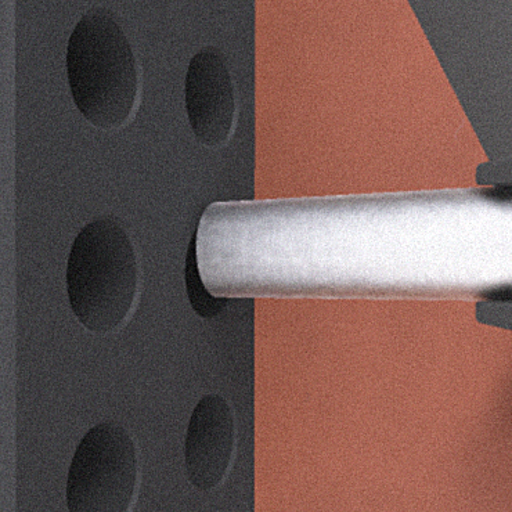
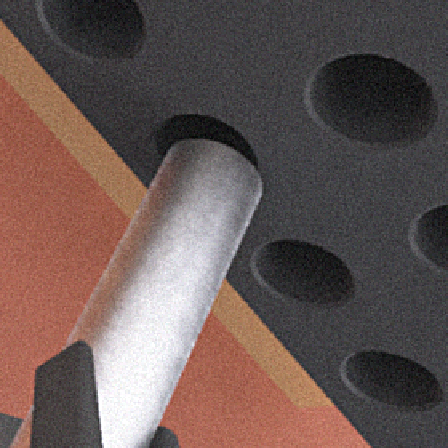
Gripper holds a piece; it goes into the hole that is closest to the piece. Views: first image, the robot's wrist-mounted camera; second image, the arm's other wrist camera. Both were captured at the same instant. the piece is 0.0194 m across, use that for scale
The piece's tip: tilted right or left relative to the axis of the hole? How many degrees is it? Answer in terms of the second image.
2° right

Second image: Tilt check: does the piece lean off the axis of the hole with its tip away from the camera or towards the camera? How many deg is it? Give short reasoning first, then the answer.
If it were straight, the piece would be seen about 49° from end-on
It's seen about 54° from end-on
Its back end leans 54 - 49 = 5° away from the camera, so its tip points towards the camera
So: 5° towards

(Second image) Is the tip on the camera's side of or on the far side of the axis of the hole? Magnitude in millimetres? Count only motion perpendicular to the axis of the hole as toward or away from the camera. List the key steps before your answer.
The second image: tip at (213, 174), hole at (202, 155)
The first image: tip at (217, 249), hole at (213, 270)
Let g be the gap along the axis, d the offset away from the second image's camera, and s the offset to the right in the second image
s ≈ 3.4 mm
In the second image it looks 2.5 mm out along the axis: 0.74 g + 0.67 d - 0.01 s = 2.5
In the first image it looks -4.3 mm across the axis (down is positive): -0.64 d - 0.77 s = -4.3
Solving: g = 1.0 mm, d = 2.6 mm
So: 2.6 mm to the far side
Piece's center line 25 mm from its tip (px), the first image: (340, 247)
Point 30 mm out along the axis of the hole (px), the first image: (357, 274)
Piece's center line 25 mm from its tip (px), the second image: (163, 275)
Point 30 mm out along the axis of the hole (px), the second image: (149, 272)
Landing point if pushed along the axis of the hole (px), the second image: (215, 170)
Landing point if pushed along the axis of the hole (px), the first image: (213, 249)
